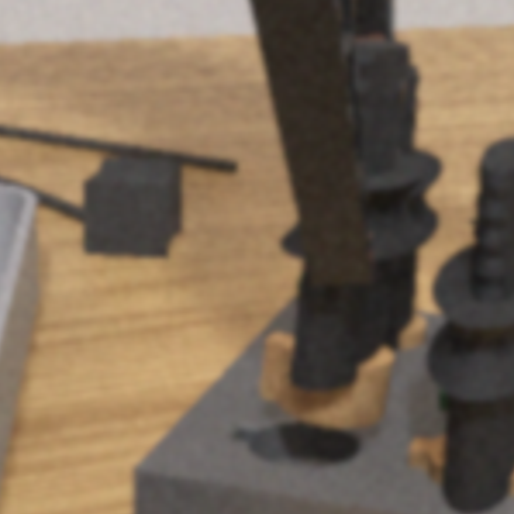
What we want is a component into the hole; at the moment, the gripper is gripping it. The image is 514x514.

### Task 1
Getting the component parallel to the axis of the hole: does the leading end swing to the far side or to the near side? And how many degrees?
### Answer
Far side, 5.3°
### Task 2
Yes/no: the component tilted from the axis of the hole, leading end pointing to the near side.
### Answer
Yes
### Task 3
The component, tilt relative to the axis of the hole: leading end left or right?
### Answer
Left
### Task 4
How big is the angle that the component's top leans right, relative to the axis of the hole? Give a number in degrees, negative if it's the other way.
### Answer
+4.9
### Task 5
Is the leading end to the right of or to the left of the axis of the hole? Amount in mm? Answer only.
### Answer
Right, 4.8 mm
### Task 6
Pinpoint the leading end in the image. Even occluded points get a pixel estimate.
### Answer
(331, 409)
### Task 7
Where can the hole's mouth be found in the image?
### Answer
(304, 441)
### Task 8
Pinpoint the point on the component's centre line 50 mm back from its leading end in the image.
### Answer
(365, 149)
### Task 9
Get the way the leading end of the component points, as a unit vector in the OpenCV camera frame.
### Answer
[-0.13, 0.96, 0.24]
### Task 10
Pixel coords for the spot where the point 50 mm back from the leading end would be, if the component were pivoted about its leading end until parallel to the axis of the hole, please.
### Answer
(342, 152)
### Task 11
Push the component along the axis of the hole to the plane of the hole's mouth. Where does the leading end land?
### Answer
(329, 441)
